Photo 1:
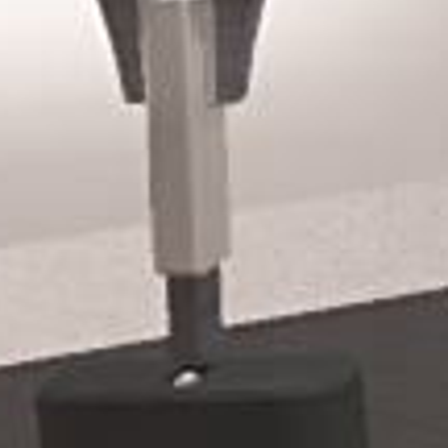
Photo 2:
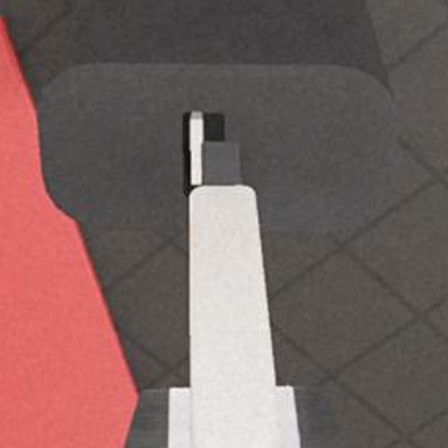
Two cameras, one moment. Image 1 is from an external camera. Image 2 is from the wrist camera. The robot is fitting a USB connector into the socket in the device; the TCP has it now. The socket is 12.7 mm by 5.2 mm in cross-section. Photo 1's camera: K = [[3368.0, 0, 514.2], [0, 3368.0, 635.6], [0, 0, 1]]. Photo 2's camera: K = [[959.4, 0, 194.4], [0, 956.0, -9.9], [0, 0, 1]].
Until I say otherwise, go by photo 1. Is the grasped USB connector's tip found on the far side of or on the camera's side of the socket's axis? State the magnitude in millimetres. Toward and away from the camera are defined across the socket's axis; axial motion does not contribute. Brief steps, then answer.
Photo 1: tip at [196, 349], socket at [187, 374]
Photo 2: tip at [219, 182], socket at [203, 156]
Let g be the gap along the axis, d the offset away from photo 1's camera, and s the offset to the right in photo 1
s ≈ 1.5 mm
In photo 1 it looks 3.3 mm out along the axis: 0.98 g + 0.2 d = 3.3
In photo 2 it looks 3.0 mm out along the axis: 0.55 g - 0.77 d - 0.31 s = 3.0
Solving: g = 3.7 mm, d = -1.8 mm
So: 1.8 mm to the camera's side
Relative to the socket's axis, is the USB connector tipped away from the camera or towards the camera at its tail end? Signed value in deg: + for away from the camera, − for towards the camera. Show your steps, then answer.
If it were straight, the USB connector would be seen about 79° from end-on
It's seen about 78° from end-on
Its tail end leans 79 - 78 = 1° towards the camera, so its tip points away from the camera
So: -1
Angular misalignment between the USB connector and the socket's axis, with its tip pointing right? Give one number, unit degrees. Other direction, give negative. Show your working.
Tip at [196, 349]
30 mm back along its center line: [187, 136]
If it were straight, that would be at [176, 136]
The difference has a component of 10.6 px right
At about 7.27 px/mm, that's 10.6 / 7.27 = 1.5 mm
Its tail end leans asin(1.5 / 30) = 3° that way, so its tip points left
So: -3
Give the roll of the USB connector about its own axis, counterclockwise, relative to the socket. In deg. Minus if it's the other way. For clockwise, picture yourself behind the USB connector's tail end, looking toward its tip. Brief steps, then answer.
Across its tip, its midline runs from [181, 349] to [212, 350]
Matched to the socket, that would run from [181, 349] to [212, 350]
So it's rolled about 0°
So: 0
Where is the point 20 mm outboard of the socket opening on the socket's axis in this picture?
[174, 233]
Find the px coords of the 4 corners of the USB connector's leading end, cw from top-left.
[168, 358], [193, 340], [224, 341], [199, 359]
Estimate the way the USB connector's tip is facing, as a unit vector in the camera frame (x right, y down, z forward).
[0.02, 0.96, 0.29]
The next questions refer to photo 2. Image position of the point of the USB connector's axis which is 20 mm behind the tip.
[225, 294]
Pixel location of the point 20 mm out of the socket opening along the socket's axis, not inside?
[196, 260]
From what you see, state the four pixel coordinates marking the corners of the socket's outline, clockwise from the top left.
[181, 112], [224, 112], [224, 198], [183, 197]
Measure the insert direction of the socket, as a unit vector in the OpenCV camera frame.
[0.04, -0.40, 0.91]
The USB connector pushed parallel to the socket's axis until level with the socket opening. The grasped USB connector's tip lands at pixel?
[219, 164]
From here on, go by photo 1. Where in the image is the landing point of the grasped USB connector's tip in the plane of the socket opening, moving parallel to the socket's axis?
[199, 375]
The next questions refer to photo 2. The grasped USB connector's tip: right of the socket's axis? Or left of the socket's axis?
right
